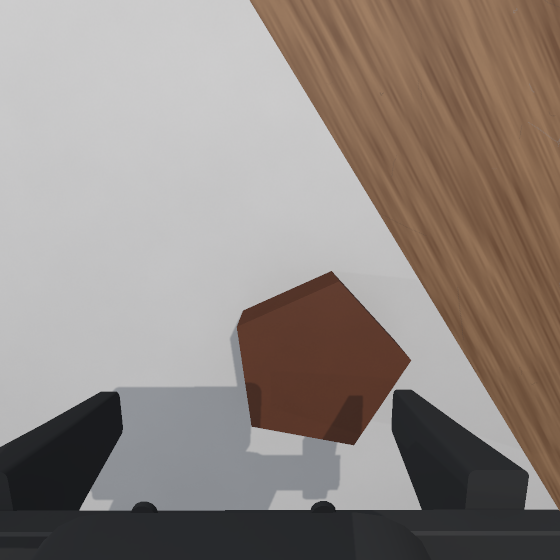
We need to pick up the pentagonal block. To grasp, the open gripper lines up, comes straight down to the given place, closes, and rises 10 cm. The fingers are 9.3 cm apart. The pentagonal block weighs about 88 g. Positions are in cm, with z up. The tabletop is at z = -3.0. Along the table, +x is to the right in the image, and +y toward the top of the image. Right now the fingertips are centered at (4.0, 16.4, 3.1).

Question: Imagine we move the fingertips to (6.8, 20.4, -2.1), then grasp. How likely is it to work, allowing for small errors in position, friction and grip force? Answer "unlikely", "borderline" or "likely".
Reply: unlikely

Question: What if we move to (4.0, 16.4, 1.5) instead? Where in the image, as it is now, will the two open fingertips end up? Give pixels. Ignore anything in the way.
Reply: (138, 390) and (380, 388)
